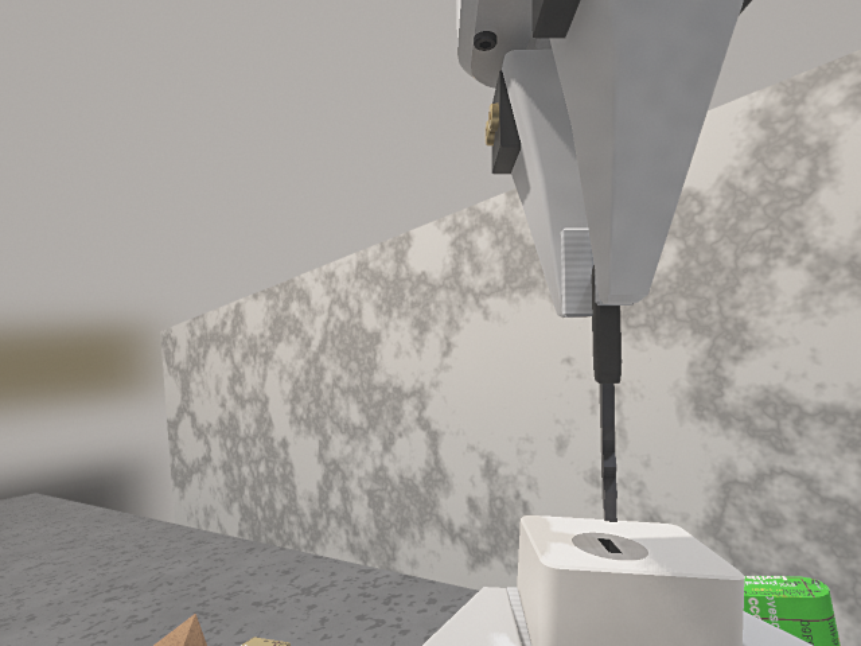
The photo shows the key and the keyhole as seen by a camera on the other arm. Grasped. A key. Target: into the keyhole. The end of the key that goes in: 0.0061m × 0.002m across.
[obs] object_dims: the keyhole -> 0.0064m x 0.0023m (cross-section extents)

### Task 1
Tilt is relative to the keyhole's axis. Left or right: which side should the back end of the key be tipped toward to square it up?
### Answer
Right

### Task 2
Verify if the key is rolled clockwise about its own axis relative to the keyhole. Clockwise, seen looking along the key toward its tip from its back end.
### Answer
yes

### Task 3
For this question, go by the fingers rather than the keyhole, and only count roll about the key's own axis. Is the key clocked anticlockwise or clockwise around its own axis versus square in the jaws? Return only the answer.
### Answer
clockwise

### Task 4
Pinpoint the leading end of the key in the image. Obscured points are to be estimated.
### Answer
[610, 520]

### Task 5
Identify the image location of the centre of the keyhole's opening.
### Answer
[609, 545]

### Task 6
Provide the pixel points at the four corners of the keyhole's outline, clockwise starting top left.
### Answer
[596, 538], [609, 539], [622, 553], [608, 552]

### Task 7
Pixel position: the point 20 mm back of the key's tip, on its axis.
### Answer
[606, 399]

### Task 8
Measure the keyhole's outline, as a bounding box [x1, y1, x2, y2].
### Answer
[596, 538, 622, 553]

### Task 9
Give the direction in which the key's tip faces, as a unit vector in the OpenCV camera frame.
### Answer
[0.00, 1.00, -0.07]

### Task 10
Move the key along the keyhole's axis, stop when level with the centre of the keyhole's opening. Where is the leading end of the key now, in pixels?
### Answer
[609, 545]

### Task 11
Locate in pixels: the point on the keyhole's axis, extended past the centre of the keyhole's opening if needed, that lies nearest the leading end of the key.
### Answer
[610, 520]
